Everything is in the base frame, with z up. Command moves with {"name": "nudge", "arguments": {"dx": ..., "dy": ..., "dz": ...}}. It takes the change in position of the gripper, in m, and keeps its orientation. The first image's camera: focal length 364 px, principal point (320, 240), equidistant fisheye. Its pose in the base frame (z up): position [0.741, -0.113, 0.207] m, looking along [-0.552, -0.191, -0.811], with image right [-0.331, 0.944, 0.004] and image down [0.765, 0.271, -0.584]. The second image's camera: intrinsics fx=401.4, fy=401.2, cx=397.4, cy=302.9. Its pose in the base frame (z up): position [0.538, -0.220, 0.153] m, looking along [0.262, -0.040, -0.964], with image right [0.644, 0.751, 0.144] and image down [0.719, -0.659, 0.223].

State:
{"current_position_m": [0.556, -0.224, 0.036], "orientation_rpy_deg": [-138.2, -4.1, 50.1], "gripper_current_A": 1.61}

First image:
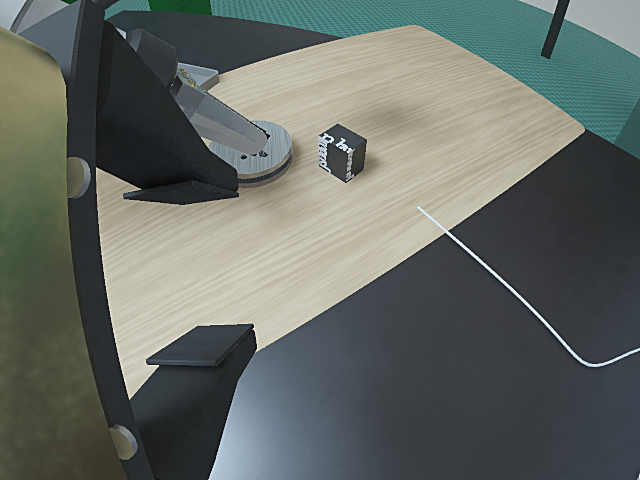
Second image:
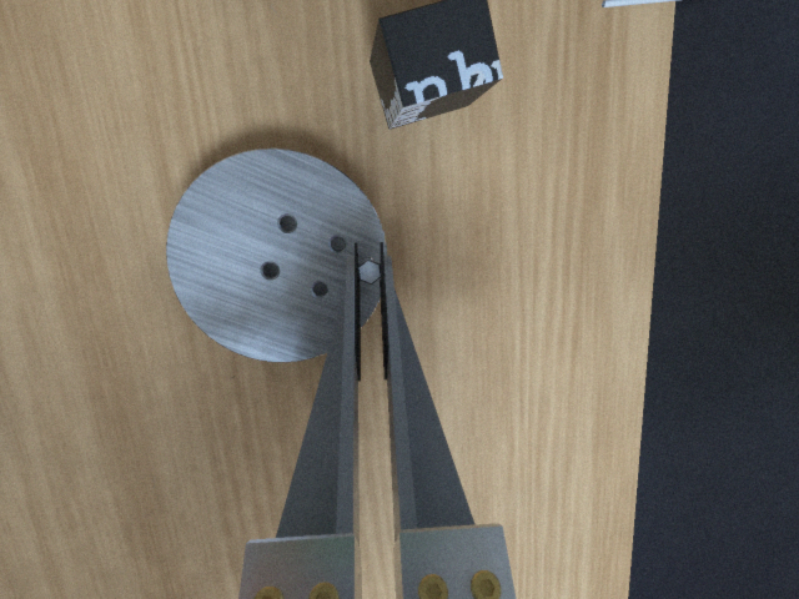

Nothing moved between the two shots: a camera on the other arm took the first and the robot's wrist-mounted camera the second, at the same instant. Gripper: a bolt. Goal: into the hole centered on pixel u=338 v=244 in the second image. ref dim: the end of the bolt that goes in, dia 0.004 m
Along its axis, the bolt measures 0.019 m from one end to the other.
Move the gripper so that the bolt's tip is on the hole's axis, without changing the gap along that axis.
{"name": "nudge", "arguments": {"dx": -0.010, "dy": -0.004, "dz": 0.000}}

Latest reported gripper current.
1.61 A
